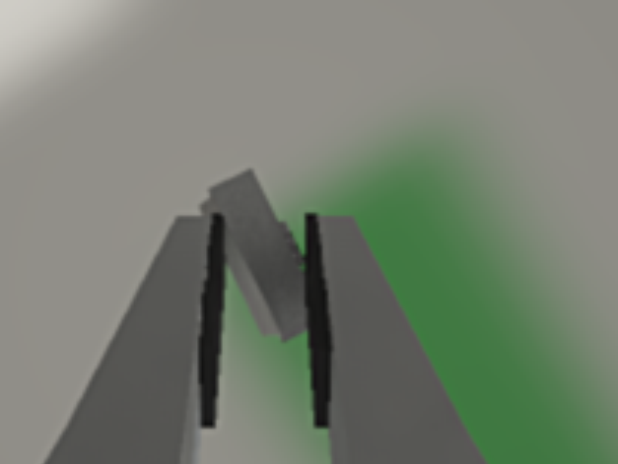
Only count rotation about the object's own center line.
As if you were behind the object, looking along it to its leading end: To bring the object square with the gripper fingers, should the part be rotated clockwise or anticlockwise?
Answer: clockwise
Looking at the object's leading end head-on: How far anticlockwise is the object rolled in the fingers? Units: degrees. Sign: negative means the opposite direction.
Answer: -27
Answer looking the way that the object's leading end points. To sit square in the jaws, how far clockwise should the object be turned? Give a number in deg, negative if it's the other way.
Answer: 27
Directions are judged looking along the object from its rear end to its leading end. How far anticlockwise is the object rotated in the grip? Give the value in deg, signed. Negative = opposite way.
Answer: 27
